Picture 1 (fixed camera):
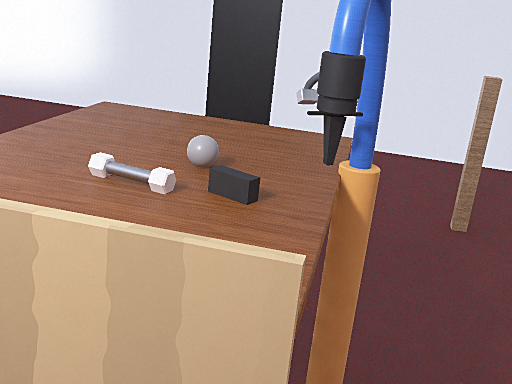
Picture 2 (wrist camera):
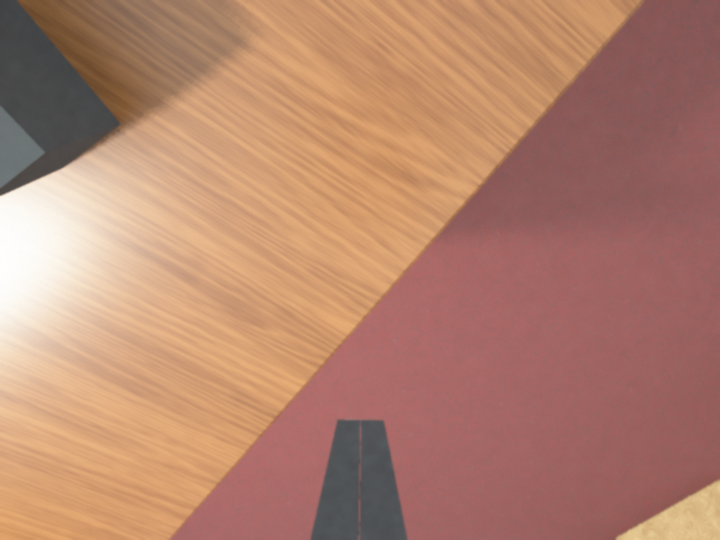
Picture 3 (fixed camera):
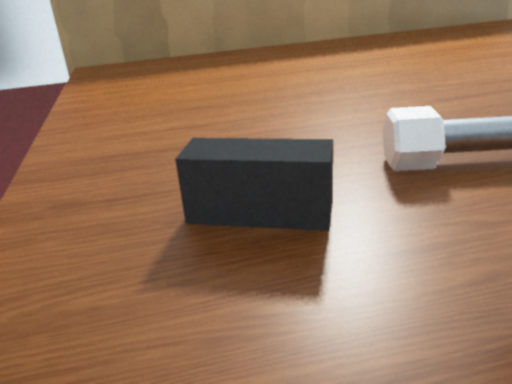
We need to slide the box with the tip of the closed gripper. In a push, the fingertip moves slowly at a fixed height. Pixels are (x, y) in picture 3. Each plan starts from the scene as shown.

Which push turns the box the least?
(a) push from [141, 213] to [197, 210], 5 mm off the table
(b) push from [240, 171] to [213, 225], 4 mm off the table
(a)

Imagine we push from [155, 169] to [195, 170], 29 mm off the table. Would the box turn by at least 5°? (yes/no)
no

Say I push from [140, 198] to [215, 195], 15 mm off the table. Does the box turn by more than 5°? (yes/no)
no

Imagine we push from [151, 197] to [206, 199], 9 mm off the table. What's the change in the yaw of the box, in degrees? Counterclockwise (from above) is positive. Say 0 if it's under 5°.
0

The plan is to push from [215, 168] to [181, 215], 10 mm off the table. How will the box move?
It slides, and turns counterclockwise by about 40° (seen from above).

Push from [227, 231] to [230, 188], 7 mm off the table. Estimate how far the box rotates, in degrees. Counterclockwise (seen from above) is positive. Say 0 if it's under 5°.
-48
